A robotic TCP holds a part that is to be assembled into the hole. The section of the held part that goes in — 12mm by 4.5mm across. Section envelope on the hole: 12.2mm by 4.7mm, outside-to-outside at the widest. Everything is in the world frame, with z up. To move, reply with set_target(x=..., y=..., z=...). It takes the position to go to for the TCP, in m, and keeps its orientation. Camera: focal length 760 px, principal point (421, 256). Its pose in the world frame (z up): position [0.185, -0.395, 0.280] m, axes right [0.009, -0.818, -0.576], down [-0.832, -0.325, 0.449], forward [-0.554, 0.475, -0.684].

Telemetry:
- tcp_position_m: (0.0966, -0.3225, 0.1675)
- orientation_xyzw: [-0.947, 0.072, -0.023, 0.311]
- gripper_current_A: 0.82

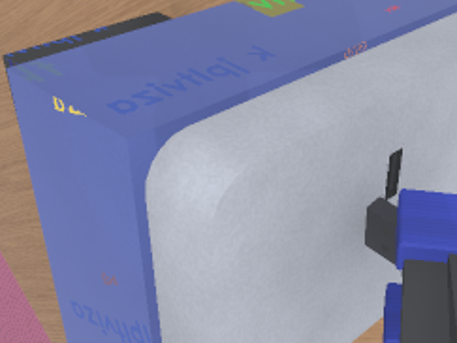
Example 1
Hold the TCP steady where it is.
set_target(x=0.0966, y=-0.3225, z=0.1675)
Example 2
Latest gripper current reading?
0.82 A
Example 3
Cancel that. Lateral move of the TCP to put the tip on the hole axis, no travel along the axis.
set_target(x=0.1031, y=-0.3235, z=0.1584)
